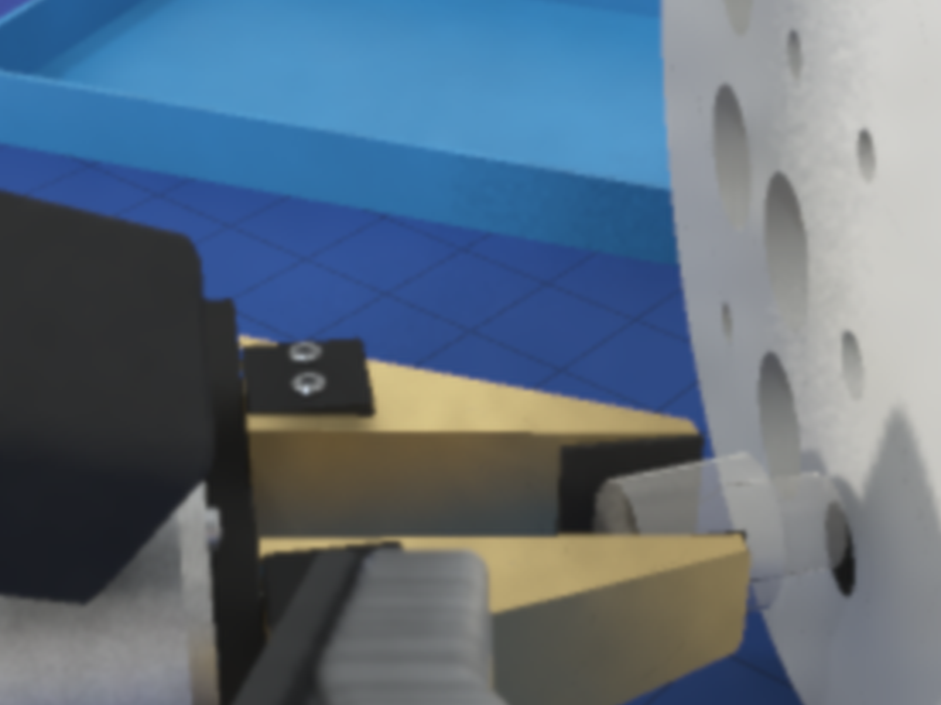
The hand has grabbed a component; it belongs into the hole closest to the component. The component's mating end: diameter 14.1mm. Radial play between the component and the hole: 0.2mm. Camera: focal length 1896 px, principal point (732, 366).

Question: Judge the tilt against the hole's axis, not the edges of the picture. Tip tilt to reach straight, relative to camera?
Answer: 10° toward the camera.
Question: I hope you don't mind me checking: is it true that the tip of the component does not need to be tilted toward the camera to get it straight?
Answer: No
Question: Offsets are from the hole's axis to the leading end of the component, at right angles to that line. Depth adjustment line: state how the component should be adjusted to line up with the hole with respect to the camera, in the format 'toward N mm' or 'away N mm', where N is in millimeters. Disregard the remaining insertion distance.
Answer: away 8.7 mm
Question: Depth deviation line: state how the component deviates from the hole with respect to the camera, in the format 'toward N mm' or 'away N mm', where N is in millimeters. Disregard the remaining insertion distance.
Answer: toward 8.7 mm
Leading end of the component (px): (826, 520)
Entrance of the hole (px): (840, 549)
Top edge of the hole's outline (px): (832, 500)
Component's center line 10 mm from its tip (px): (762, 529)
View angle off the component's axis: 65 degrees
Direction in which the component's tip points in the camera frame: [0.92, -0.10, 0.39]
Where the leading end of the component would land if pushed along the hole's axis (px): (851, 516)
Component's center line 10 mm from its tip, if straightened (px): (759, 530)
